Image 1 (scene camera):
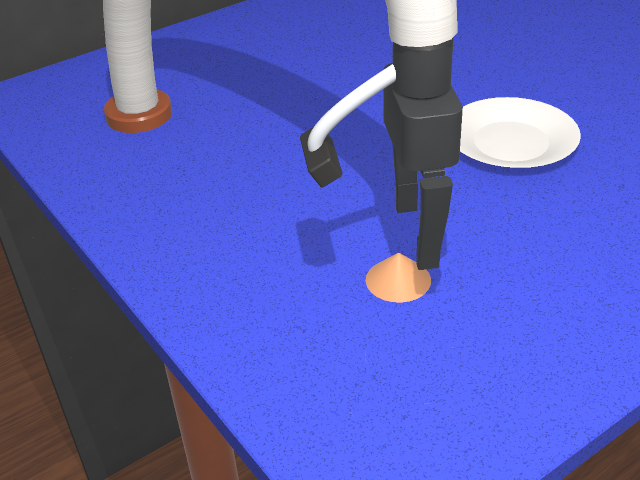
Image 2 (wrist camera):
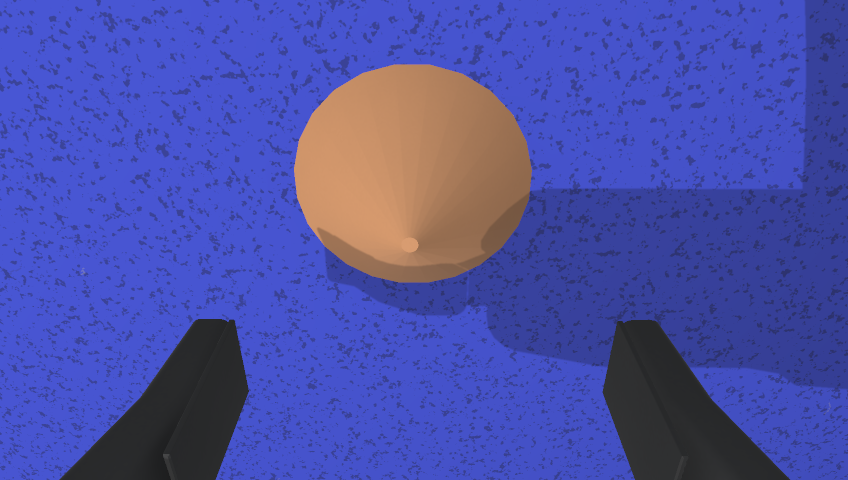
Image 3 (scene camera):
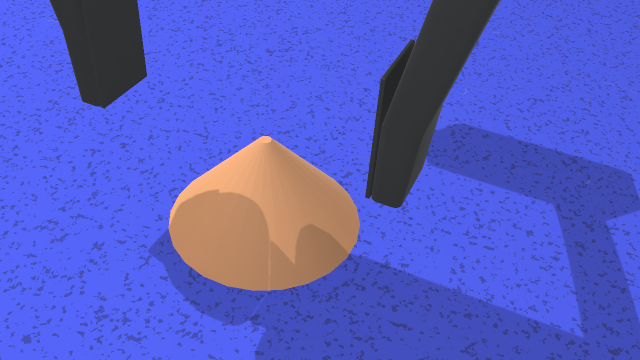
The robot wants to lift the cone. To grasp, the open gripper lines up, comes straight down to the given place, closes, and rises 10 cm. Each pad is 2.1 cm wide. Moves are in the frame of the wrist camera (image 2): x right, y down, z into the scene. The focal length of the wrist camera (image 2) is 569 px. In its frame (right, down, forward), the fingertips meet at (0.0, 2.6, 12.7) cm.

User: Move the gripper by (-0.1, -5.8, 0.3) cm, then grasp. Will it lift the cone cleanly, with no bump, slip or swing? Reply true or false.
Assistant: false

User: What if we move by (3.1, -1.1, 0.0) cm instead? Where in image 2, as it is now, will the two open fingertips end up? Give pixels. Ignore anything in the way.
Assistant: (379, 305) and (747, 306)

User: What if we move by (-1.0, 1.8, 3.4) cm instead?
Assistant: (247, 395) and (536, 396)

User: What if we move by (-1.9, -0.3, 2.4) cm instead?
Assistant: (198, 328) and (507, 329)

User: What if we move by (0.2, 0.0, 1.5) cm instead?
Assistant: (270, 344) and (598, 345)

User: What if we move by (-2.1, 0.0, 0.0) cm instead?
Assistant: (147, 356) and (514, 357)

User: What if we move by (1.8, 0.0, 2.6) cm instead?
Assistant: (341, 336) and (647, 337)
